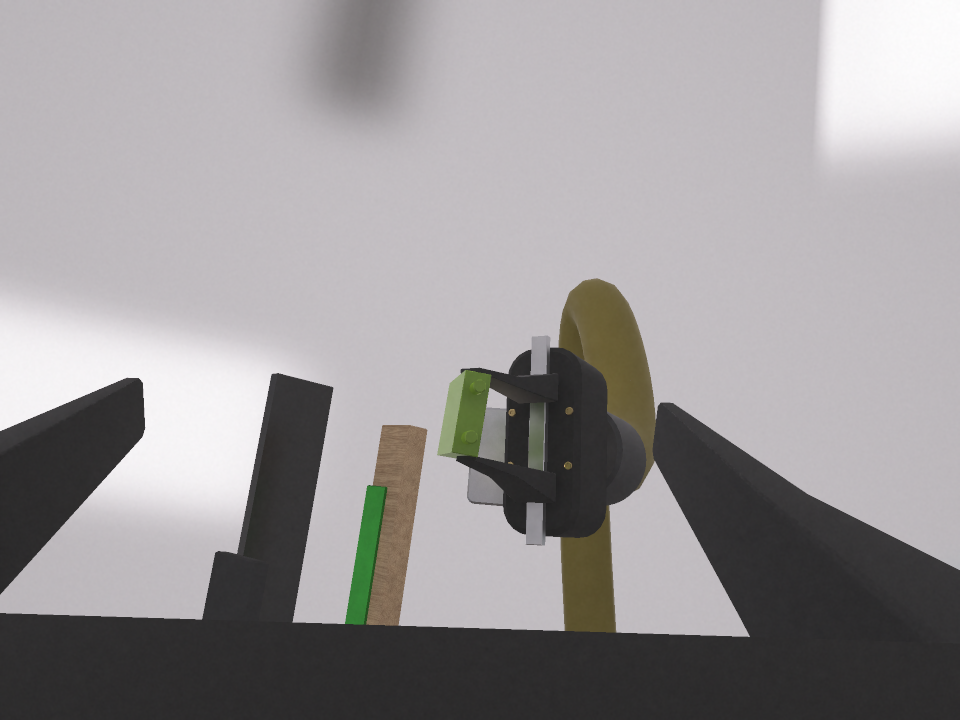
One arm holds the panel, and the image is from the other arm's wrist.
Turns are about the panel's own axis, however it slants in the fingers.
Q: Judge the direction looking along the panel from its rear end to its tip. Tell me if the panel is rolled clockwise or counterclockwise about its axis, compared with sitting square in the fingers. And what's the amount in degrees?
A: counterclockwise, 6°
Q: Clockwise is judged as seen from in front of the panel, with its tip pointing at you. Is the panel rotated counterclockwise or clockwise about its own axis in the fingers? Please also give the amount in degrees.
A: clockwise, 6°
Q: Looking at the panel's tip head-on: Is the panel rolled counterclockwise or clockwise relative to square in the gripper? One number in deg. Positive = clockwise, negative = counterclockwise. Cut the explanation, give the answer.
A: 6
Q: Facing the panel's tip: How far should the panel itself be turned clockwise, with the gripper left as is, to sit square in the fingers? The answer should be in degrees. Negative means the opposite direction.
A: -6
